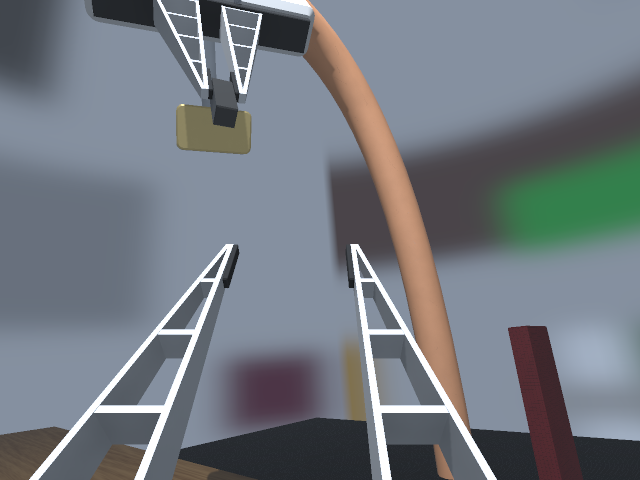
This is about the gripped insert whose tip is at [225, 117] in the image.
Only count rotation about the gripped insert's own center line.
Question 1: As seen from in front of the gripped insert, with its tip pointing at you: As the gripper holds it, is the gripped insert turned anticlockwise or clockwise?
Clockwise
